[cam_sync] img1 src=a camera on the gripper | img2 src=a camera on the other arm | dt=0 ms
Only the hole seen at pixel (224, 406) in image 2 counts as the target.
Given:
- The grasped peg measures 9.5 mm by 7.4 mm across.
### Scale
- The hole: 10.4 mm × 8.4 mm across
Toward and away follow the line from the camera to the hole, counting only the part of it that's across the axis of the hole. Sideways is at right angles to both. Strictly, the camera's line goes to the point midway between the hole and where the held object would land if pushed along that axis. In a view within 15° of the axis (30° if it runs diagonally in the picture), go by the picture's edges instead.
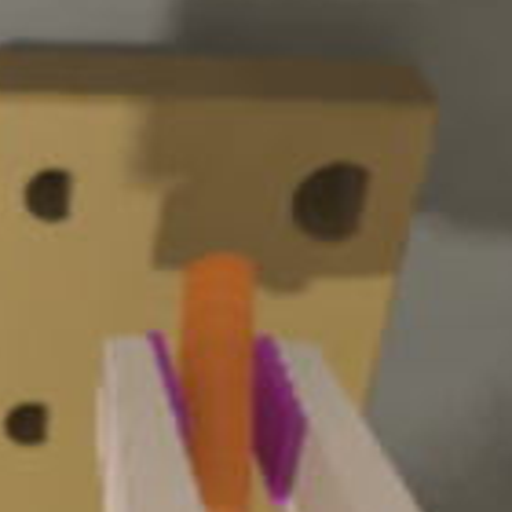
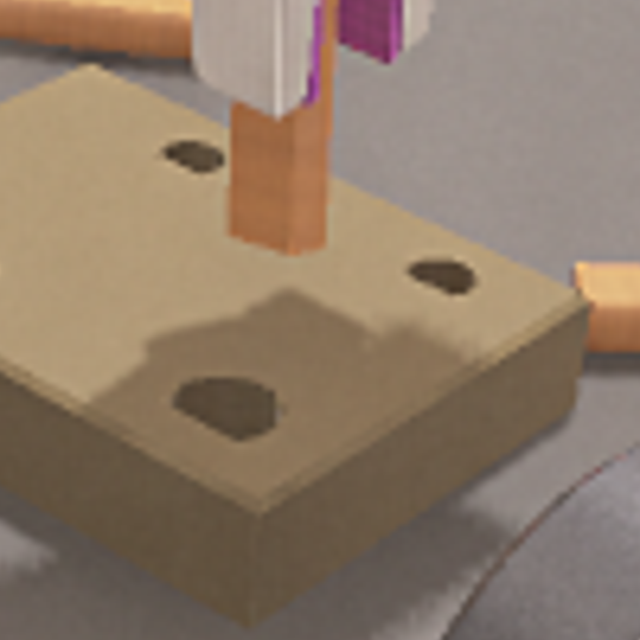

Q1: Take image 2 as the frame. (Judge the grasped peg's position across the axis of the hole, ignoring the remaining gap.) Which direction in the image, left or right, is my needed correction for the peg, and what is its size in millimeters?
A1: Left, 3.5 mm

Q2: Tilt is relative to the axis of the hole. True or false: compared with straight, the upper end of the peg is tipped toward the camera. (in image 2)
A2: False

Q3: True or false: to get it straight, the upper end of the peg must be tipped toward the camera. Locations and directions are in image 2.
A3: True

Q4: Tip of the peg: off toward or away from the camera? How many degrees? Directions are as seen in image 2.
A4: Toward, 12°

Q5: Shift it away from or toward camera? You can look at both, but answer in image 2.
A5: Toward

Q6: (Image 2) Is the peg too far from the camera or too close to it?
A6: Too far from the camera, by 14.5 mm.
